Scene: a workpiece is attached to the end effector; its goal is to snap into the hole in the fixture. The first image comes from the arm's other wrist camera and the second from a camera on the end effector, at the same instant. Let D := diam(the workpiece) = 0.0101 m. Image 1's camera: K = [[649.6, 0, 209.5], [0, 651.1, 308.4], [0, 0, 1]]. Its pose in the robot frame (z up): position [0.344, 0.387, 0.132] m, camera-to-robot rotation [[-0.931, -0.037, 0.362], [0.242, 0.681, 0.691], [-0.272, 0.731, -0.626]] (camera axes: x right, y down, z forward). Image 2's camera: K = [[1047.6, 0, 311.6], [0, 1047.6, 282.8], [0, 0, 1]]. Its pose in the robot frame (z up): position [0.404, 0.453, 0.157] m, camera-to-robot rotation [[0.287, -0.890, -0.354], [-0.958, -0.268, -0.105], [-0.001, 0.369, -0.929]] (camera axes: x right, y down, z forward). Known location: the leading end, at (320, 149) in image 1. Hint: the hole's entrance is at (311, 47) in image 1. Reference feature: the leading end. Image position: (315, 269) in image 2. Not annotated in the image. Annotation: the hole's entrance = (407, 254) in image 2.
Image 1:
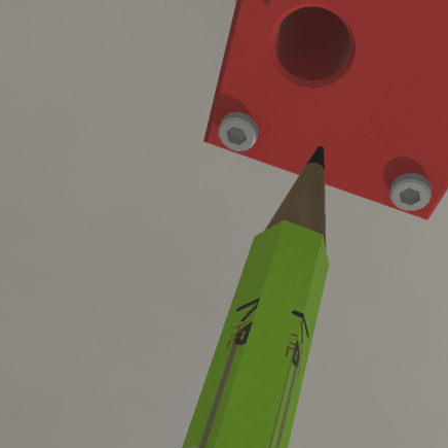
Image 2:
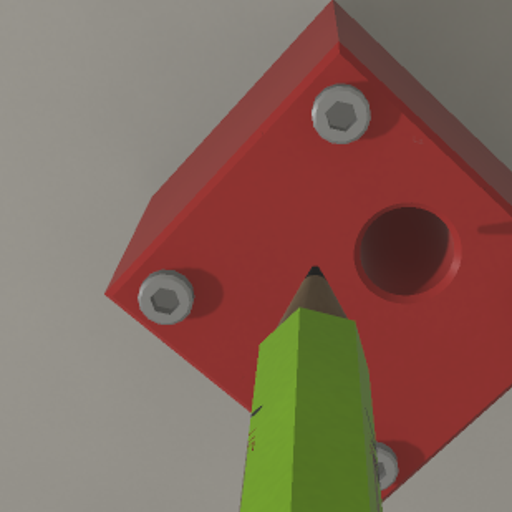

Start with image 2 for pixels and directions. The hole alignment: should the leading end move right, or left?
right
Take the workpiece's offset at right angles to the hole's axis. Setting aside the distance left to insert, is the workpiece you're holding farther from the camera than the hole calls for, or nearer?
Nearer
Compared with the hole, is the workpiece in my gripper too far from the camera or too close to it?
It's too close to the camera.
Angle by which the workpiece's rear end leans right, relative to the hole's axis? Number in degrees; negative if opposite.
0
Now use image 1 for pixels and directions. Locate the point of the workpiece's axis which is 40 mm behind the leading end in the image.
(259, 363)
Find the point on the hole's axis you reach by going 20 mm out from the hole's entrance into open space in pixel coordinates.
(283, 123)
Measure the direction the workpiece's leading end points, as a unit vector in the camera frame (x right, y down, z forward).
[0.27, -0.73, 0.62]
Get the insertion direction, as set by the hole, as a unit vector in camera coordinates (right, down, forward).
[0.27, -0.73, 0.63]
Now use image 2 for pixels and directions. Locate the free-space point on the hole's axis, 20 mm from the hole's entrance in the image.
(424, 322)
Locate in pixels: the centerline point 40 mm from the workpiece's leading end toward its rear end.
(313, 463)
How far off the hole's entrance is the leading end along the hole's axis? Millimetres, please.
9.5 mm
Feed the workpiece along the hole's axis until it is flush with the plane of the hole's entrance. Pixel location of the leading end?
(315, 240)
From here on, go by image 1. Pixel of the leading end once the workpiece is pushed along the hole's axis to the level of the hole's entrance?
(330, 113)
